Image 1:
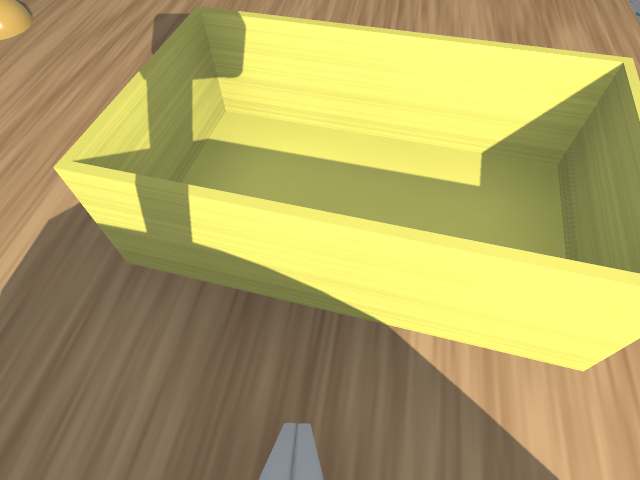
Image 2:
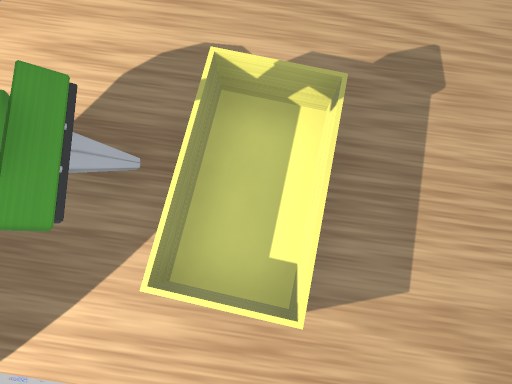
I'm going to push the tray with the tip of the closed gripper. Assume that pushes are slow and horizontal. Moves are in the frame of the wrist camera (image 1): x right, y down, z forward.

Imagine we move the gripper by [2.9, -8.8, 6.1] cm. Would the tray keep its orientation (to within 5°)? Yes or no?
Yes

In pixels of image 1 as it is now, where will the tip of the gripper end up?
[364, 186]
